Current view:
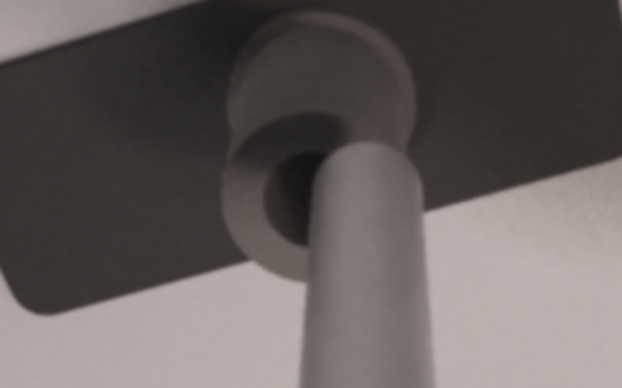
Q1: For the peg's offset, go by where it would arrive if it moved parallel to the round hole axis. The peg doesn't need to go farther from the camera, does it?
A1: Yes, it does.

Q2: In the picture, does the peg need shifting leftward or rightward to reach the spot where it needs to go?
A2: It needs shifting leftward.

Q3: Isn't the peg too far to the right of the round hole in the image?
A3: Yes
